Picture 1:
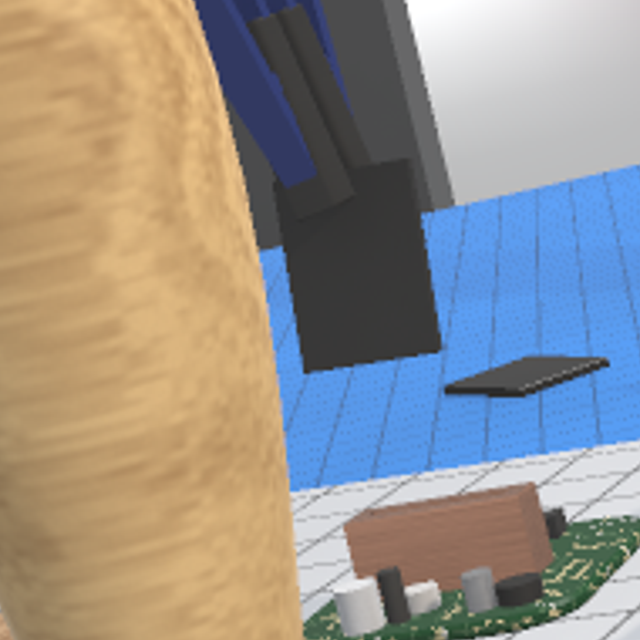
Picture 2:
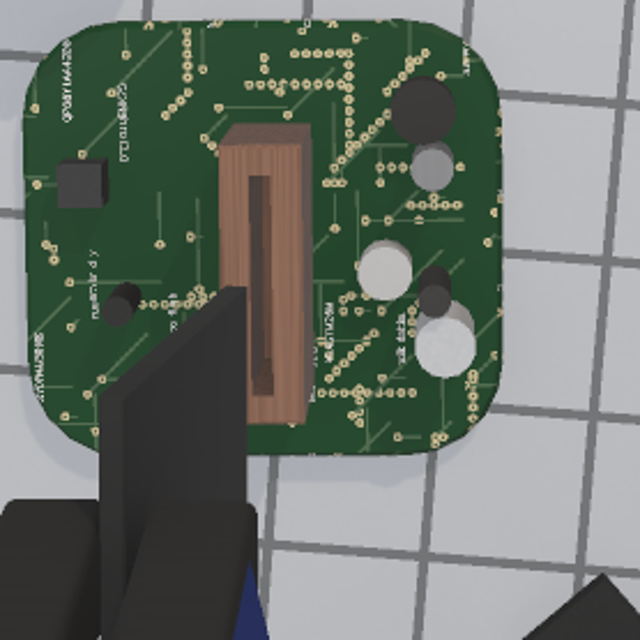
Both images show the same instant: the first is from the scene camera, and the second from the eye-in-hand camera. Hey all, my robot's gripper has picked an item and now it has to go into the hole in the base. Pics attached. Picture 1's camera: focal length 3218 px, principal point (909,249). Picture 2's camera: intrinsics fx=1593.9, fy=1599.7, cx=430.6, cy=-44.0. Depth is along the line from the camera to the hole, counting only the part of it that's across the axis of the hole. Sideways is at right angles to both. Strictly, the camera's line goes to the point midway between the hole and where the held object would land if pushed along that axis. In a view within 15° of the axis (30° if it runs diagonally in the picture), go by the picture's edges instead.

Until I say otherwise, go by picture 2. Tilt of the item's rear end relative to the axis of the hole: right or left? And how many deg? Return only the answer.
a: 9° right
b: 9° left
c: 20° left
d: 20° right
b
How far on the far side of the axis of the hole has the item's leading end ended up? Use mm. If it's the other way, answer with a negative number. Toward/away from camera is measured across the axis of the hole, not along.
4
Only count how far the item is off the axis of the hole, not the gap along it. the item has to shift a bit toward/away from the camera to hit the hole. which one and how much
toward, 4 mm
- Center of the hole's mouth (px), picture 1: (438,502)
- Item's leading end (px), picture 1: (373,363)
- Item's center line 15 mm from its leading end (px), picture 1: (358,272)
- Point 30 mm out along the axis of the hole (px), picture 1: (395,327)
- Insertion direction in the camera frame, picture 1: [0.21, 0.96, 0.16]
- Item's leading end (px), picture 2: (237,412)
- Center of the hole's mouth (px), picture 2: (261,286)
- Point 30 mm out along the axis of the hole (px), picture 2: (223,378)
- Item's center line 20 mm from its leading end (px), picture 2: (166,494)
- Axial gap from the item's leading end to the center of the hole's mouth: 25 mm
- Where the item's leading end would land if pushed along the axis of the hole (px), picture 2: (266,331)
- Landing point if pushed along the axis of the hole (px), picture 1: (409,508)
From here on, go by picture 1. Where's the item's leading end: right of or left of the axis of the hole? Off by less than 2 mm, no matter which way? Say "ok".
Left
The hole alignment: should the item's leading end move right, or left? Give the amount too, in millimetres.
5 mm right
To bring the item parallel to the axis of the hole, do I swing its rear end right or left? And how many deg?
5° left
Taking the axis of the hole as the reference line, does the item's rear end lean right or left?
Right
